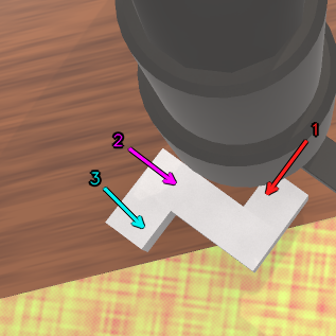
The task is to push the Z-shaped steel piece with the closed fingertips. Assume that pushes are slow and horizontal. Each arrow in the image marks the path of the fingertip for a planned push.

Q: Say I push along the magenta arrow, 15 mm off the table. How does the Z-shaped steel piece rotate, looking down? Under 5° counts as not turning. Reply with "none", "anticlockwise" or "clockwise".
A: none
